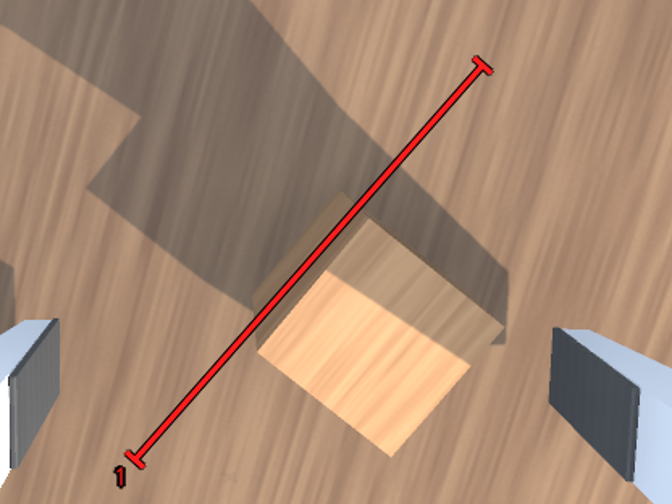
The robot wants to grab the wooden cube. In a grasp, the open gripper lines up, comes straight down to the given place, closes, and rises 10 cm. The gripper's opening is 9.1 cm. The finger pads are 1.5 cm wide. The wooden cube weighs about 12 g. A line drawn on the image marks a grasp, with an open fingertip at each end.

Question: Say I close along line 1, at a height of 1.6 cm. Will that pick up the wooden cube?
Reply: Yes
